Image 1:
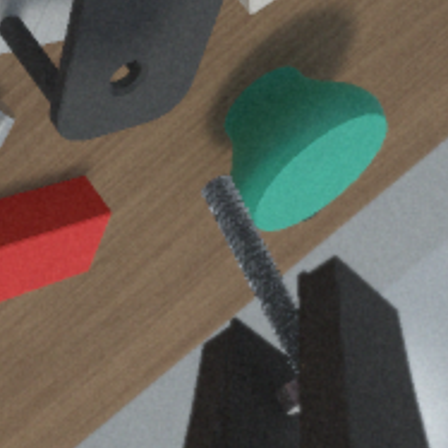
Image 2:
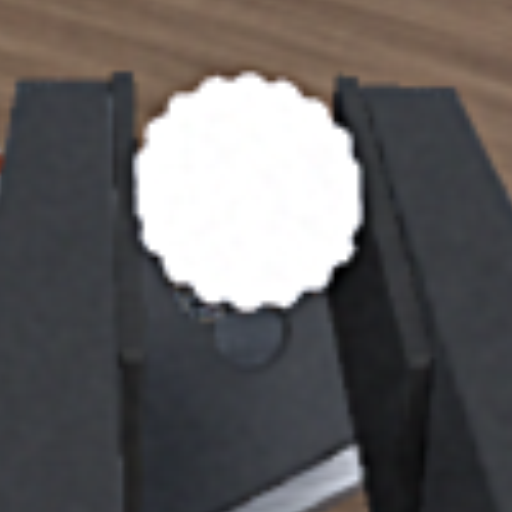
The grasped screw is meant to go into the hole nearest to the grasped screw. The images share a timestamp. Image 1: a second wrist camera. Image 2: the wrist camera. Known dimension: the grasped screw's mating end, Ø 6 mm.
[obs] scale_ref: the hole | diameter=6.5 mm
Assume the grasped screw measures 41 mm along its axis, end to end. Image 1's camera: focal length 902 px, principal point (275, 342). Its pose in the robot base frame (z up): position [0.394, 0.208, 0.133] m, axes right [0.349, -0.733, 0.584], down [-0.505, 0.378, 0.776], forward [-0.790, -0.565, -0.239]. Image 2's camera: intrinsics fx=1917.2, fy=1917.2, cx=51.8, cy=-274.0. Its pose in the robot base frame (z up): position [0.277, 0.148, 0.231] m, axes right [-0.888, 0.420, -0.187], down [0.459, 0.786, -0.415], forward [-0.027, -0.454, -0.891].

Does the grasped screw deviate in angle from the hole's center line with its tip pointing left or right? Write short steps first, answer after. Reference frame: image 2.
Tip at (204, 284)
30 mm back along its center line: (234, 219)
If it were straight, that would be at (153, 216)
The difference has a component of 79.7 px right
At about 14.59 px/mm, that's 79.7 / 14.59 = 5.5 mm
Its rear end leans asin(5.5 / 30) = 11° that way, so its tip points left
Answer: Left
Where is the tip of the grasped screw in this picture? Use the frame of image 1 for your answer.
(215, 183)
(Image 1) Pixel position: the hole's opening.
(128, 78)
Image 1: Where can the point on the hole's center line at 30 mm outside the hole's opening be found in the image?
(224, 203)
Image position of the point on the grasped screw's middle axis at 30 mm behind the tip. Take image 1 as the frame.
(295, 337)
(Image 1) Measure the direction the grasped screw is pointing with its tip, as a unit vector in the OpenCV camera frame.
[-0.45, -0.88, 0.16]
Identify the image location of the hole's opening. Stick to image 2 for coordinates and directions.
(246, 328)
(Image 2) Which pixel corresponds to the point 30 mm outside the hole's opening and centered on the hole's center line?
(210, 277)
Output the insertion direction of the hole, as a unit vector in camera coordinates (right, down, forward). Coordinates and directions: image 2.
[0.19, 0.41, 0.89]
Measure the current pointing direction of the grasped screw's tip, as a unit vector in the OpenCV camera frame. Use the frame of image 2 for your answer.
[0.01, 0.41, 0.91]
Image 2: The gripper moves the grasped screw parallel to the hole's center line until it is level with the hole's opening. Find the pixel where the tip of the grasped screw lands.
(237, 327)
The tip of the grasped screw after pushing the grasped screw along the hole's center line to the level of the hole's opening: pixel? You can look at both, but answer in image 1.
(131, 74)
